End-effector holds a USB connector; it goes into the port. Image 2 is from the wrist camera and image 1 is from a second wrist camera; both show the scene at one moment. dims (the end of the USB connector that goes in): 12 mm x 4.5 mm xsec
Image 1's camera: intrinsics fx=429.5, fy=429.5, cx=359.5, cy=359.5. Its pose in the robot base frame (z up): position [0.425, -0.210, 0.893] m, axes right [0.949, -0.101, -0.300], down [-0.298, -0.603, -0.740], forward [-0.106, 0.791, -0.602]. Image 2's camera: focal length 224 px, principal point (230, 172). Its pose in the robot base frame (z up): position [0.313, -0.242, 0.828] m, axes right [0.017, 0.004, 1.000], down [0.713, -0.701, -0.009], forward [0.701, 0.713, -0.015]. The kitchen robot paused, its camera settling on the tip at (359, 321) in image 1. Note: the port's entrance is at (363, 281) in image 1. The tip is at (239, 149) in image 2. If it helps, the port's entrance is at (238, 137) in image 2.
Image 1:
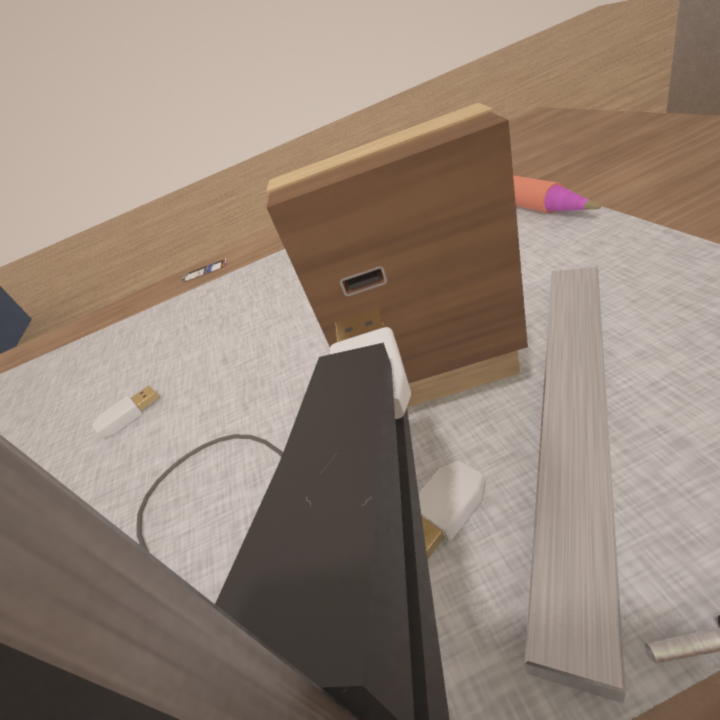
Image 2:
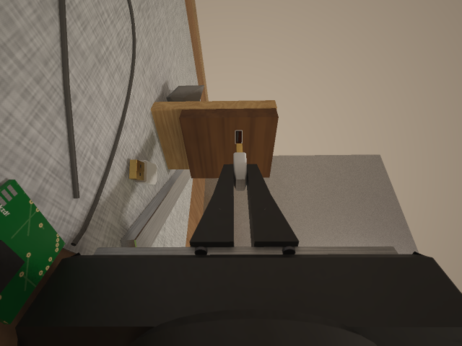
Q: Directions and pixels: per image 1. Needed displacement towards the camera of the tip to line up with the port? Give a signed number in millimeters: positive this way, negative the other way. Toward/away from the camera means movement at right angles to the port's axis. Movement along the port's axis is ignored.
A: +0.5

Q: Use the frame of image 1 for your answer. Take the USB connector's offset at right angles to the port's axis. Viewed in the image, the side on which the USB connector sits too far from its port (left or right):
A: Left

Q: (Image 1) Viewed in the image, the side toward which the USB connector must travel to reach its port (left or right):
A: Right

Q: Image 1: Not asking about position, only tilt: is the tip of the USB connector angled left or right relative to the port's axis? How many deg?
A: 0°

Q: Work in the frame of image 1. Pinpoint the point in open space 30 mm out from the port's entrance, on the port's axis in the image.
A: (376, 337)

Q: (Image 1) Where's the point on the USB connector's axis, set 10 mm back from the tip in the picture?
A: (363, 343)

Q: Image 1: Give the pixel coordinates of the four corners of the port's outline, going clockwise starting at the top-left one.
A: (341, 281), (380, 267), (385, 281), (346, 294)

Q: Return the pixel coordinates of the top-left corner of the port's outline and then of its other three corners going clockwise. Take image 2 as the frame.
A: (235, 130), (241, 130), (241, 143), (235, 143)

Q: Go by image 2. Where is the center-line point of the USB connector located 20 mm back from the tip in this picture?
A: (239, 168)

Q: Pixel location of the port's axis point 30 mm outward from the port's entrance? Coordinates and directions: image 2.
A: (239, 161)

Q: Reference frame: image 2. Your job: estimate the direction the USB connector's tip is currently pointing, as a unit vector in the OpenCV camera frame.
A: [0.00, -0.70, 0.71]

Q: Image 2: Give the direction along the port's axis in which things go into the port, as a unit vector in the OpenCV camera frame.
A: [0.00, -0.70, 0.71]

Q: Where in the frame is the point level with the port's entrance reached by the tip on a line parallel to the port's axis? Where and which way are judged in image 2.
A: (238, 133)

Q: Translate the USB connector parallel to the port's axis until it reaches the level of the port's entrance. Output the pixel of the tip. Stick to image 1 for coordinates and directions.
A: (352, 285)
